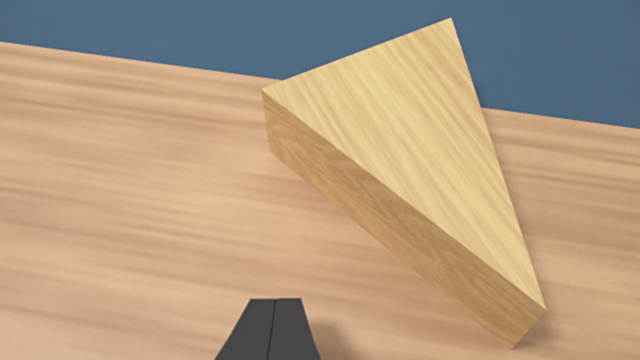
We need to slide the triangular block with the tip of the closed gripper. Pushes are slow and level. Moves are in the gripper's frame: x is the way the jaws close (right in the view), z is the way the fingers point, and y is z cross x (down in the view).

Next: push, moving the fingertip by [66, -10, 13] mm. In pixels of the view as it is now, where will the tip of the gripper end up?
[565, 245]

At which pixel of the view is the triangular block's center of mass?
[405, 155]

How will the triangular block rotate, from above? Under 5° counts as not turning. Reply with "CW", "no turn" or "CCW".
CCW

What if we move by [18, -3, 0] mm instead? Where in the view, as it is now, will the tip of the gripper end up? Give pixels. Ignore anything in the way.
[362, 304]

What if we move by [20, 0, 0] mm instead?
[371, 316]
